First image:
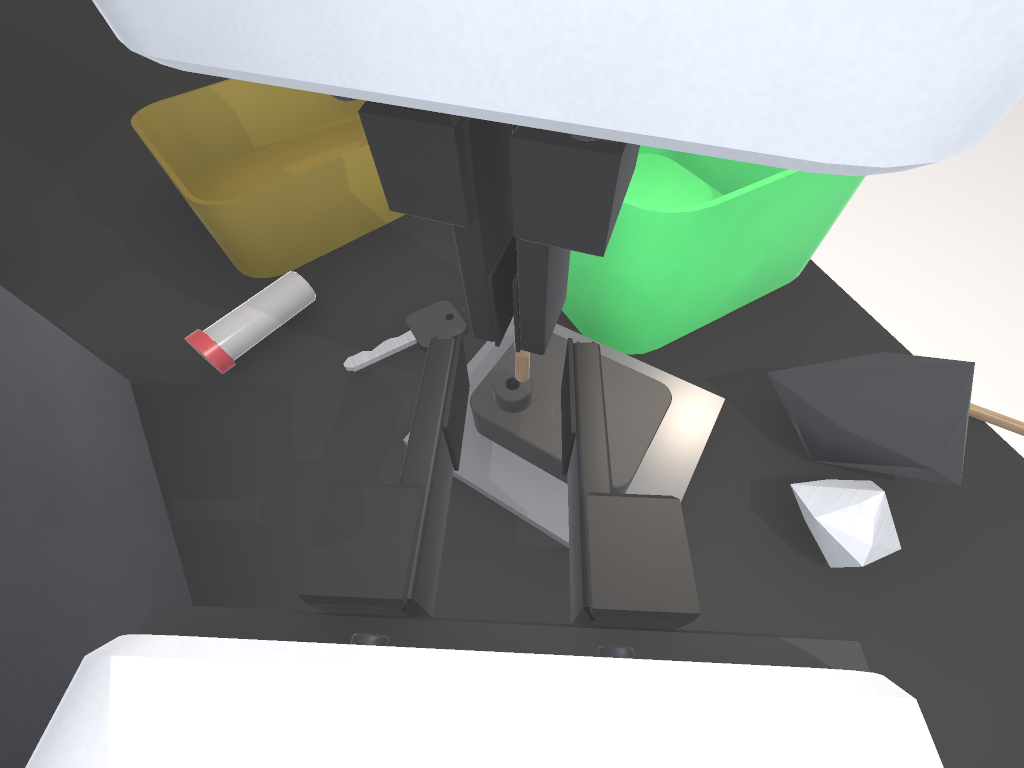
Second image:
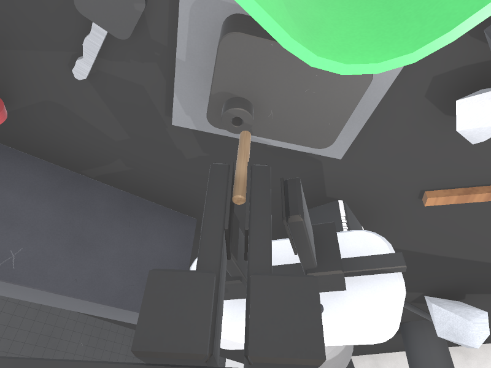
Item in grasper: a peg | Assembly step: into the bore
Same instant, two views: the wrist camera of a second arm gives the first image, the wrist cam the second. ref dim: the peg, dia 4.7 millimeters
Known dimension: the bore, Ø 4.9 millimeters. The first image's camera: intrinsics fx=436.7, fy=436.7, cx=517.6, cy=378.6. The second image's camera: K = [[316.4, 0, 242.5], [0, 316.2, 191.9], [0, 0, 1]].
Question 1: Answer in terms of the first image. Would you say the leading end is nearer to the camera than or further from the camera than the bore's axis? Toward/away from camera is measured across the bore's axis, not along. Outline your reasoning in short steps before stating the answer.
The first image: leading end at [522, 377], bore at [512, 383]
The second image: leading end at [245, 134], bore at [237, 122]
Let g be the gap along the axis, d the offset away from the first image's camera, and s the offset to the right in the first image
s ≈ 3.3 mm
In the first image it looks 1.8 mm out along the axis: 0.56 g + 0.83 d - 0.02 s = 1.8
In the second image it looks 4.7 mm out along the axis: 0.63 g - 0.69 d - 0.35 s = 4.7
Solving: g = 6.8 mm, d = -2.3 mm
So: Nearer
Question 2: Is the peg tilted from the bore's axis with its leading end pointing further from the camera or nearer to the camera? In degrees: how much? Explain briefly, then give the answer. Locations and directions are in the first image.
Leading end at [522, 377]
10 mm back along its center line: [522, 356]
If it were straight, that would be at [521, 359]
The difference has a component of 2.4 px further from the camera
At about 2.6 px/mm, that's 2.4 / 2.6 = 0.9 mm
Its rear end leans asin(0.9 / 10) = 5° that way, so its leading end points nearer to the camera
So: 5° nearer
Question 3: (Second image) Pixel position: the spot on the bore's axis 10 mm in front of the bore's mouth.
[235, 137]
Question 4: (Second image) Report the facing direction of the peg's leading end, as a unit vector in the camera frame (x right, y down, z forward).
[0.07, -0.72, 0.69]
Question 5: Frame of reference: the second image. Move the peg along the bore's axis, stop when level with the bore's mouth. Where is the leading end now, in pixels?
[246, 124]
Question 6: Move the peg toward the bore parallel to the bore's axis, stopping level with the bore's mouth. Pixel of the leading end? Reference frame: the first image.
[522, 388]
